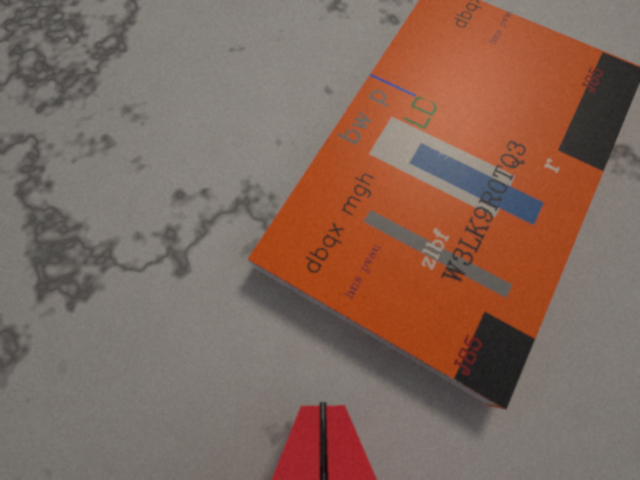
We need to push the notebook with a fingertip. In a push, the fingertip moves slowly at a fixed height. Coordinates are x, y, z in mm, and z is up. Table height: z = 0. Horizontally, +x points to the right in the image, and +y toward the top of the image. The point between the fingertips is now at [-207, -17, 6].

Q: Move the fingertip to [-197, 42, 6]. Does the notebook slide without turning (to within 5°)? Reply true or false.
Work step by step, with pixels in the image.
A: The push goes from [323, 421] to [354, 223].
In the image, it goes mostly up.
The center of mass is at [457, 164].
The push's line passes left of the center of mass.
Pushing up, left of the center of mass, turns it clockwise.
Answer: false

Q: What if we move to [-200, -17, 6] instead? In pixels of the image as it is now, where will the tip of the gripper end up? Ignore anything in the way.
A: [349, 421]

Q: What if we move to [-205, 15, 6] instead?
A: [327, 305]

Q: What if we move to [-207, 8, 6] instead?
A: [322, 330]
